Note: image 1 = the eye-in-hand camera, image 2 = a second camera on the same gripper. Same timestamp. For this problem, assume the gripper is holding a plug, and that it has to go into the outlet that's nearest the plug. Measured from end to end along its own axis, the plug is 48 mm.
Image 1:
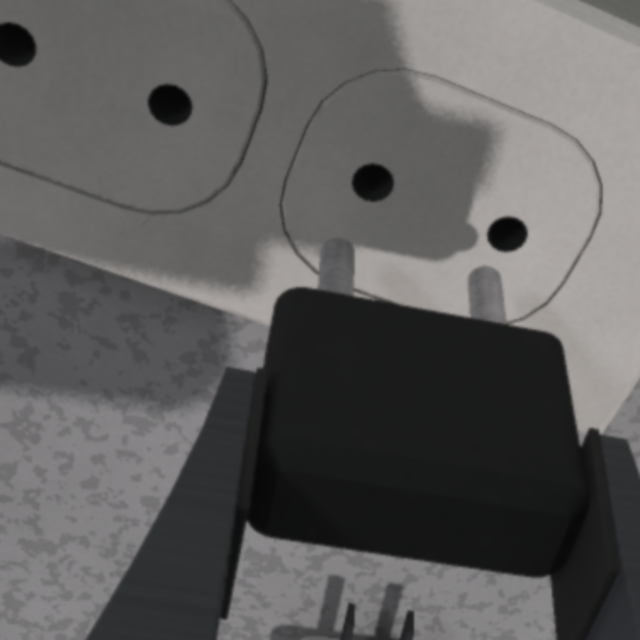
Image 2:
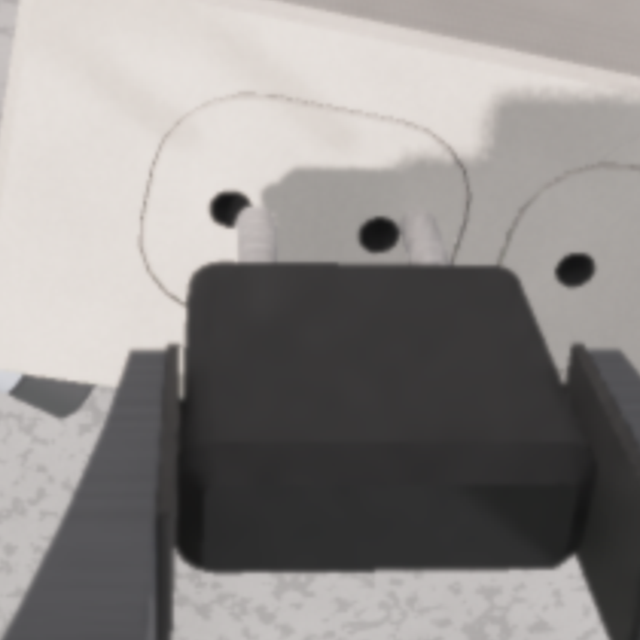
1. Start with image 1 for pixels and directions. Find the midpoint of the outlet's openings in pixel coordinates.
[441, 209]

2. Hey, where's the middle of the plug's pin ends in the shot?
[411, 264]

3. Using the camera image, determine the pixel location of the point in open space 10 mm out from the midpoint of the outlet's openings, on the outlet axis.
[443, 250]

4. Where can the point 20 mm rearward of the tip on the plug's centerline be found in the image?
[414, 358]

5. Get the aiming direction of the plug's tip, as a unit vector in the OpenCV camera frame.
[-0.01, -0.68, 0.73]

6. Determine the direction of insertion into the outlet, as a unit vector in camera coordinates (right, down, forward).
[-0.01, -0.68, 0.74]

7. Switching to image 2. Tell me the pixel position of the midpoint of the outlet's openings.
[305, 222]

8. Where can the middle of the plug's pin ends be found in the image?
[337, 221]

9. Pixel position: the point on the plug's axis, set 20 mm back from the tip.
[354, 321]

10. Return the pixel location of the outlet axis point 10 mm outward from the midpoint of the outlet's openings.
[311, 265]

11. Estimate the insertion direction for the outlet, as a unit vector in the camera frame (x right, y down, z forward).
[-0.08, -0.42, 0.91]

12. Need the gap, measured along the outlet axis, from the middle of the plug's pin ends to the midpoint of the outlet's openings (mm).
7.4

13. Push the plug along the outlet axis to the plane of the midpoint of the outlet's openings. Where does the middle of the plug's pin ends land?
[331, 191]

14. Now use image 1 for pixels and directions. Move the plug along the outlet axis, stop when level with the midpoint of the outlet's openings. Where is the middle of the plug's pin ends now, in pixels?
[411, 234]

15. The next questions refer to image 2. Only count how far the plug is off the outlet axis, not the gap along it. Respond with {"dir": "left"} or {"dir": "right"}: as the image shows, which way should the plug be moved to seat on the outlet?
{"dir": "left"}

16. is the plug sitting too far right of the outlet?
yes

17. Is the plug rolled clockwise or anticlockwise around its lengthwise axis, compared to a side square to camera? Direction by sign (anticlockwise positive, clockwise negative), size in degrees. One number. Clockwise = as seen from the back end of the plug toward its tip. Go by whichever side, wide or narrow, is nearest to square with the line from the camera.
-12

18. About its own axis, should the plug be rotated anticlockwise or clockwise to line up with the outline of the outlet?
Clockwise

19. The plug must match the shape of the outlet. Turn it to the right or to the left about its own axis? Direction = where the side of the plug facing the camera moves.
Right

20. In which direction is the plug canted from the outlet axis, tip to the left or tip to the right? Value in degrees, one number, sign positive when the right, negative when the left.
0

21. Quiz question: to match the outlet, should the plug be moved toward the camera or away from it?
Away from it

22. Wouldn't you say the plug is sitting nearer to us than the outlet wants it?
Yes
